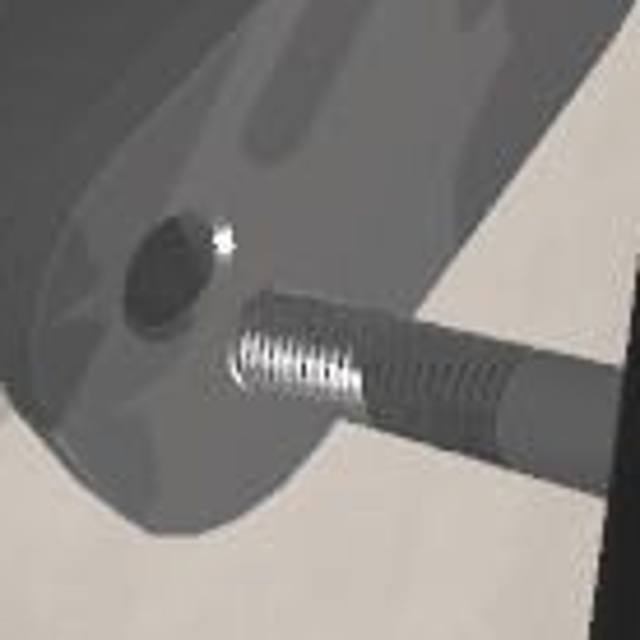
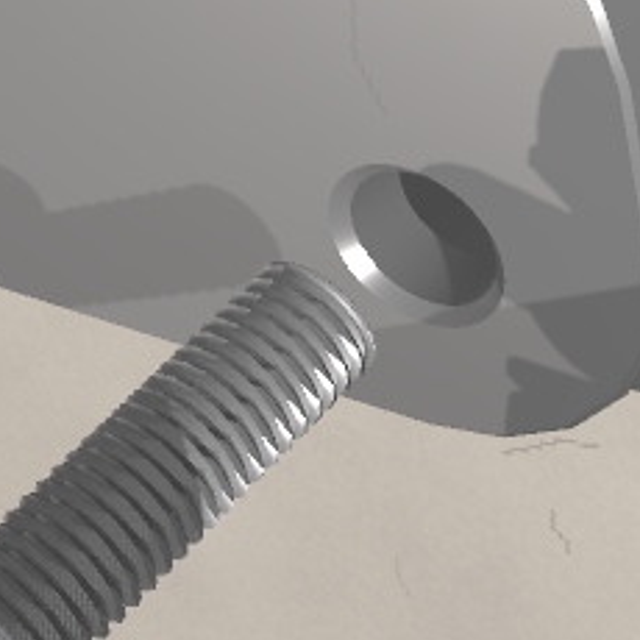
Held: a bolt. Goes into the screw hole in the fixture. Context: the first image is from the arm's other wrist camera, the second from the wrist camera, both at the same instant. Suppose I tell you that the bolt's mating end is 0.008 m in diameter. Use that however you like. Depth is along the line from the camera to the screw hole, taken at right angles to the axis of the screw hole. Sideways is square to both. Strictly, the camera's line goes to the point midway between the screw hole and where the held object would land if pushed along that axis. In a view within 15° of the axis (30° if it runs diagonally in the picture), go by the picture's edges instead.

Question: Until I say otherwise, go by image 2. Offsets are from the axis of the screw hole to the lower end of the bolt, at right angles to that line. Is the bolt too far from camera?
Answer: No
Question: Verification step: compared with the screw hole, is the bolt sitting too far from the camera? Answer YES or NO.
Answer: NO
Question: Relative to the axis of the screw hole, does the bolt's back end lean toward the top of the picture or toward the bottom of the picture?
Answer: Down
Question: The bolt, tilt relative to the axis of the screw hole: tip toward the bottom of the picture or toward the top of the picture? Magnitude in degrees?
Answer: Up, 2 degrees
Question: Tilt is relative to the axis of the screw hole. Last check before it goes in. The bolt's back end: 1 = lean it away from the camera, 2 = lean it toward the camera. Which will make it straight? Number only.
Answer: 2
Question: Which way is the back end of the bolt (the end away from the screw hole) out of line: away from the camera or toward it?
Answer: Away from the camera
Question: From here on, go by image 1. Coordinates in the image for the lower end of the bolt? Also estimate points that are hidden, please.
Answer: [264, 338]
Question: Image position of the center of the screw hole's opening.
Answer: [179, 272]
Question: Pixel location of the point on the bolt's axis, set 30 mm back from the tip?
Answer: [552, 415]
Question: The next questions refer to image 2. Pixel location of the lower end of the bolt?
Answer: [319, 312]
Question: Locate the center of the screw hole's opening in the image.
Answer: [412, 246]
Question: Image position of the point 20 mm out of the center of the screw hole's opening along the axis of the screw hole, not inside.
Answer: [224, 419]
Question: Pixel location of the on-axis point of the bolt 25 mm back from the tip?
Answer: [29, 599]
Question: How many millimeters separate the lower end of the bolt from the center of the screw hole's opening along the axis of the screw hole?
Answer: 11 mm
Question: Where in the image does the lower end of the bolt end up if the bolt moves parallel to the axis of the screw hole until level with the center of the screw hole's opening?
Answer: [416, 224]
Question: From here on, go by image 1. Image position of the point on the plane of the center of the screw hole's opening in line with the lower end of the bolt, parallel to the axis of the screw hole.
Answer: [182, 289]
